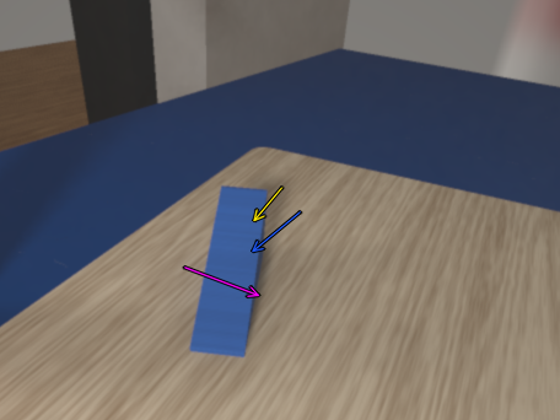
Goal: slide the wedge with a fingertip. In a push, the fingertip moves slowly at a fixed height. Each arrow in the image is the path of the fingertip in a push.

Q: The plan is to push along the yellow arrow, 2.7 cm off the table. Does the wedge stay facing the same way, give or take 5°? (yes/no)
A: yes

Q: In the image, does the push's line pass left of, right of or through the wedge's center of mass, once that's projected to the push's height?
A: Through it

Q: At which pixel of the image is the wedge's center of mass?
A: (235, 261)

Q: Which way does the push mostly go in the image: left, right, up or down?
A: down

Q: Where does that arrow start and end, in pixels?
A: From (281, 187) to (254, 220)
